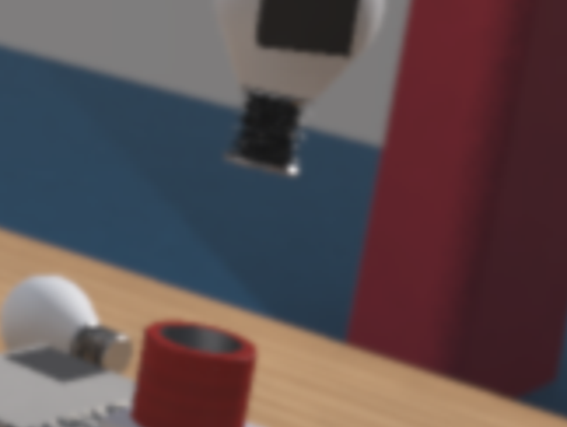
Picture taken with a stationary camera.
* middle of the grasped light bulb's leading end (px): [259, 166]
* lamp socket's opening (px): [201, 338]
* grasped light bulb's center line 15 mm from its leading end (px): [281, 73]
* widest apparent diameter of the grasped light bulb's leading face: 75 px
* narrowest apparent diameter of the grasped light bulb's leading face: 4 px
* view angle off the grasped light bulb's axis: 87°
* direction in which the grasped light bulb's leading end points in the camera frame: [-0.21, 0.98, 0.04]
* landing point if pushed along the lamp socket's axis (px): [229, 341]

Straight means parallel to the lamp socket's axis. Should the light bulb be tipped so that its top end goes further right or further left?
left

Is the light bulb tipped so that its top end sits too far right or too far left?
right

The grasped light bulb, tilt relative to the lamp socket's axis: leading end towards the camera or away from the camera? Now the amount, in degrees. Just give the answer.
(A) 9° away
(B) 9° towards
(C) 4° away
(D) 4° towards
B
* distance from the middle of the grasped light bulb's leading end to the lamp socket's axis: 4.7 mm
